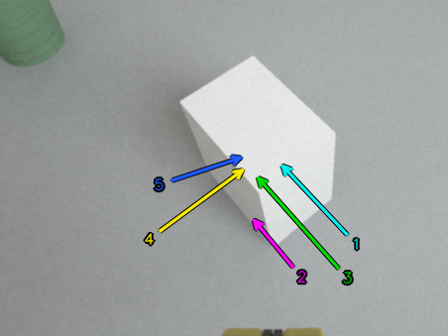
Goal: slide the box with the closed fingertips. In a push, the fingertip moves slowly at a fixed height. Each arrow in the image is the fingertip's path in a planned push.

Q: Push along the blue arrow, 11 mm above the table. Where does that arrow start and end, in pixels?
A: From (172, 180) to (240, 157)

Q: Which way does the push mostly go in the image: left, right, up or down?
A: right

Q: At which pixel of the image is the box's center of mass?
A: (263, 154)

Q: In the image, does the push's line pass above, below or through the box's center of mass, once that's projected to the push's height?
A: Above it

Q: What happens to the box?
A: It slides, and turns clockwise by about 30° (seen from above).
